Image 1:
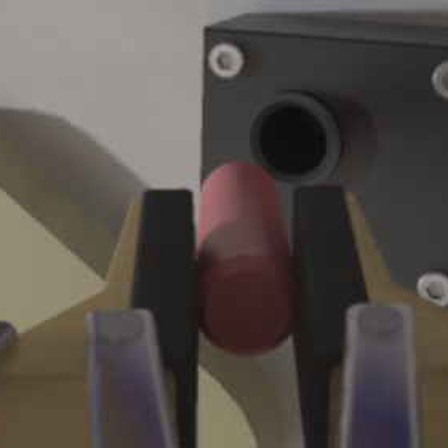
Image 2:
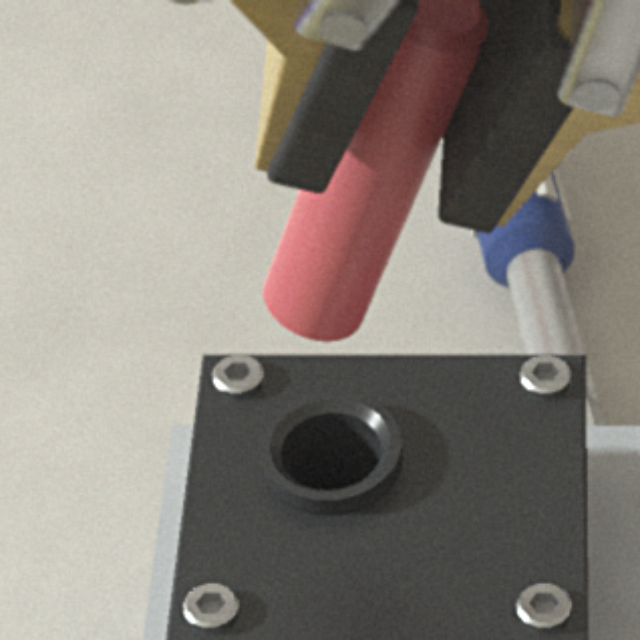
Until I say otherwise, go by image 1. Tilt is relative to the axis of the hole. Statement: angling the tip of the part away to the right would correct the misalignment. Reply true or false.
true
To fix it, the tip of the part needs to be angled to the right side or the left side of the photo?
It needs to be angled to the right side.
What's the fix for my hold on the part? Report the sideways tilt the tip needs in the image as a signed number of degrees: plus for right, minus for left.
21°
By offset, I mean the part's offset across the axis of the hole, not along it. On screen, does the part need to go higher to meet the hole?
Yes
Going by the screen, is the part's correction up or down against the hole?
The correction is up on the screen.
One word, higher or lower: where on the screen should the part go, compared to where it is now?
higher
